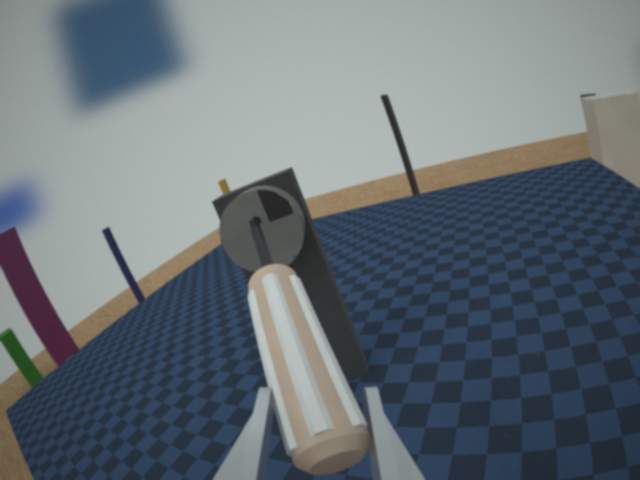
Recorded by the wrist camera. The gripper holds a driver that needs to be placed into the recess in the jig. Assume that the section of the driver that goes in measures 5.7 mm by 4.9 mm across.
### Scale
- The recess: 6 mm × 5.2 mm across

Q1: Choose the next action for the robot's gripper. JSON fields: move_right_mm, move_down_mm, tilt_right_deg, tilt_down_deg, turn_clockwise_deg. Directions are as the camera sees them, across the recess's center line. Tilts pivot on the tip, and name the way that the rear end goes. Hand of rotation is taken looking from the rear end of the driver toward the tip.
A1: {"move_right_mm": -0.3, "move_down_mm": 1.2, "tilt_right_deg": -17, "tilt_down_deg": -12, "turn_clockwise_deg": -13}
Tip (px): (254, 222)
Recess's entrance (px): (256, 221)
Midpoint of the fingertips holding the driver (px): (318, 393)
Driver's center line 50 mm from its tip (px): (270, 275)
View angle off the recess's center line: 18 degrees
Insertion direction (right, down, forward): [-0.01, -0.30, 0.95]
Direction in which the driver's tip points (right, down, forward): [-0.30, -0.48, 0.82]
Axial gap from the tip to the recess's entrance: 8 mm
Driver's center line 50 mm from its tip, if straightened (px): (231, 254)
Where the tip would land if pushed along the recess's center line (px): (256, 218)
